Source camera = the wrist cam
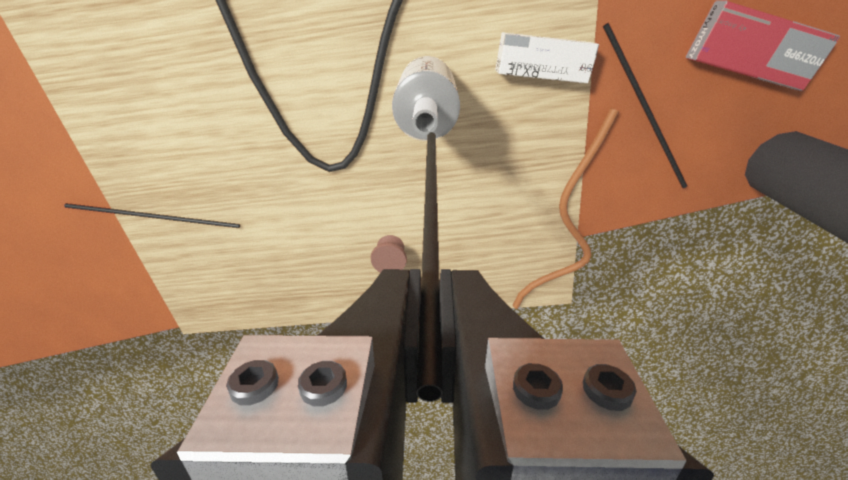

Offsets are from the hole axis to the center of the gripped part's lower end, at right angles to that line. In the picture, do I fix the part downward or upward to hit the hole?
Fix it upward in the picture.

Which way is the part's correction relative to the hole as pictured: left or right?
Left

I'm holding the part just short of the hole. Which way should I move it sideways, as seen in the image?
Left.

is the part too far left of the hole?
no
